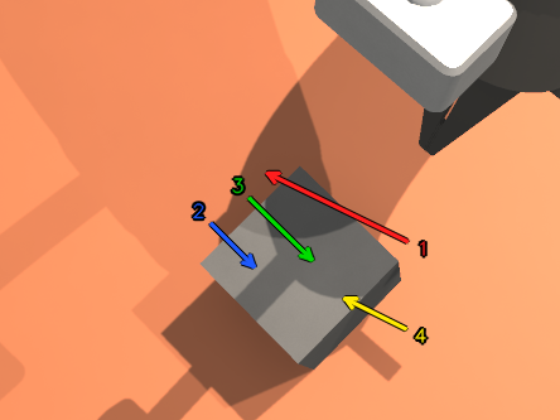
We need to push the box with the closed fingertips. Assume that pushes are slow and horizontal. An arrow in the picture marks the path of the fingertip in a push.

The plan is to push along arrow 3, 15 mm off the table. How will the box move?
It slides, and turns clockwise by about 35° (seen from above).
